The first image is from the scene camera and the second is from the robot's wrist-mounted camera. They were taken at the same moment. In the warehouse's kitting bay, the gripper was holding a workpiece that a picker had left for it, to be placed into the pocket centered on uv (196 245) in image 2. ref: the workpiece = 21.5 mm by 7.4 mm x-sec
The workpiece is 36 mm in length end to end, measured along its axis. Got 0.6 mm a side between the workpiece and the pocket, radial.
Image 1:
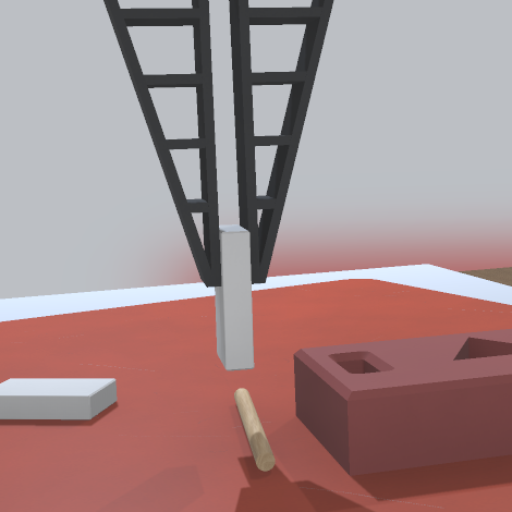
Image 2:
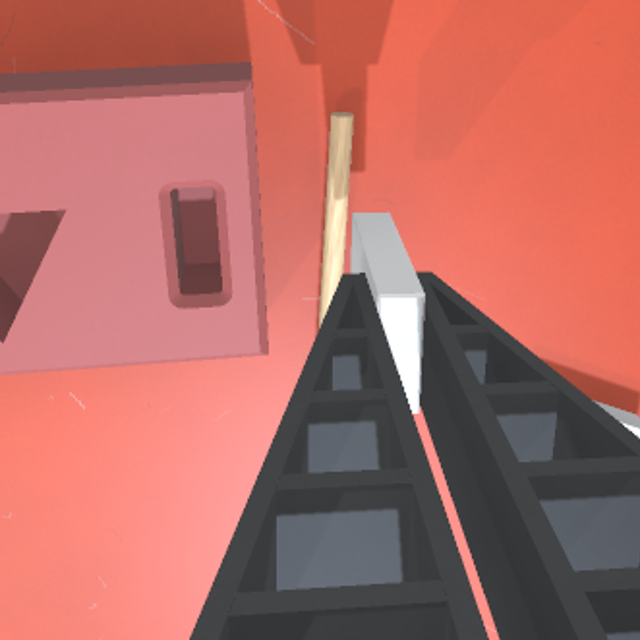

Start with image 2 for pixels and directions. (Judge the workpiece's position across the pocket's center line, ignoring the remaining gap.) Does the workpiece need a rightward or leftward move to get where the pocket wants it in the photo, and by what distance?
Leftward, 33.3 mm
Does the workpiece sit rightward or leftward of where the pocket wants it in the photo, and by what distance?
Rightward, 33.3 mm
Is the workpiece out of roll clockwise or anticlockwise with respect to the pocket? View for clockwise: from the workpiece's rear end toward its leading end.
Clockwise
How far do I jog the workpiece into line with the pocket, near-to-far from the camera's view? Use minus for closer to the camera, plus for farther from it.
-6.7 mm
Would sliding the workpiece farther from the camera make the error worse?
Yes
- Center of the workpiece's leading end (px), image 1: (235, 361)
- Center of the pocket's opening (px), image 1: (360, 362)
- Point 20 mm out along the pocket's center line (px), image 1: (357, 289)
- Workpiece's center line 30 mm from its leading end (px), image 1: (231, 251)
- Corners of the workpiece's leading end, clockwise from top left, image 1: (218, 355), (242, 353), (252, 369), (227, 371)
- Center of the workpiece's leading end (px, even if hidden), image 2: (369, 262)
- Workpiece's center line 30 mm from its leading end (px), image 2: (393, 337)
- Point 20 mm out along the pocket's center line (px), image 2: (190, 291)
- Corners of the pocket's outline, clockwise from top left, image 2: (168, 192), (214, 189), (222, 297), (179, 300)
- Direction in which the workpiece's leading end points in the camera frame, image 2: [-0.08, -0.31, 0.95]
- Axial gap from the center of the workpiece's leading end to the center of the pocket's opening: 2.2 mm
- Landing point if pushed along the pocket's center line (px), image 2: (367, 258)
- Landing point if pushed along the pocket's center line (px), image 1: (235, 370)
